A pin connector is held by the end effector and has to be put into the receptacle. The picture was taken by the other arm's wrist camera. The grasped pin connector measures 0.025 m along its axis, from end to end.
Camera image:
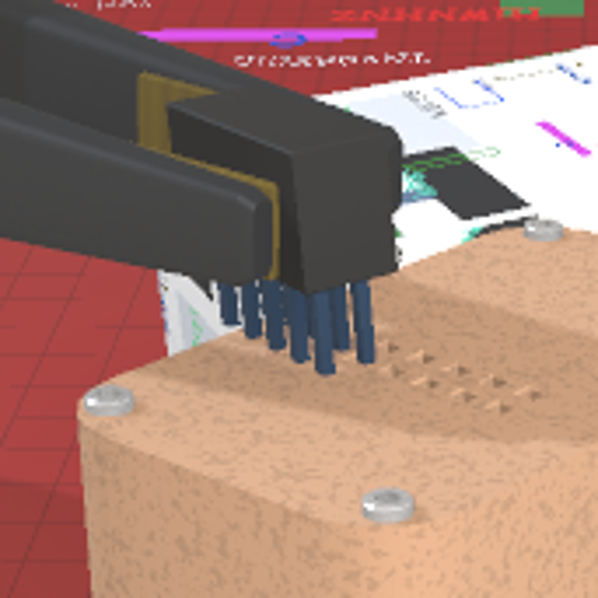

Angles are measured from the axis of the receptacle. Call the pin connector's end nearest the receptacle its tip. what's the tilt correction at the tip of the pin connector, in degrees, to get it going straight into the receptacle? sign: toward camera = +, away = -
-1.9°
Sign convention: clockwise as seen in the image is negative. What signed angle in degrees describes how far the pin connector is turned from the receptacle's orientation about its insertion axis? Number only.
-16.2
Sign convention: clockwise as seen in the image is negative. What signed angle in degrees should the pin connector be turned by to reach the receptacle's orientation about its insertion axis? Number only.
16.2
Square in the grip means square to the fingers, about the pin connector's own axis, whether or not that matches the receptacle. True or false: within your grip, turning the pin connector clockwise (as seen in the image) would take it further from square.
True
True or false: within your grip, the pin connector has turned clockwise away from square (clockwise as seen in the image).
True
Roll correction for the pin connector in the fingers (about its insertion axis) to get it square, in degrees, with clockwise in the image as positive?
-25.1°
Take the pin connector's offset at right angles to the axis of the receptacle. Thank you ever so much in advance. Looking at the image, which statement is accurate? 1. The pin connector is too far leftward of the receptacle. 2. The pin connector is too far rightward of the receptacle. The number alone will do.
1
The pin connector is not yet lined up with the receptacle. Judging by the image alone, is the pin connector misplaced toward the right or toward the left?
Toward the left
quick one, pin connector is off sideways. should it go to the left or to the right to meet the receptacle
to the right
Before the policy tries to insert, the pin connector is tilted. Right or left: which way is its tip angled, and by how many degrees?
Right, 3.9 degrees
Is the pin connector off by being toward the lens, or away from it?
Away from the lens, 3.6 mm.
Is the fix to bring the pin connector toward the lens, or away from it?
Toward the lens, 3.6 mm.
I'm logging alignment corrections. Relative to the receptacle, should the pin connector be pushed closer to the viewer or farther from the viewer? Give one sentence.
It should be pushed closer to the viewer.
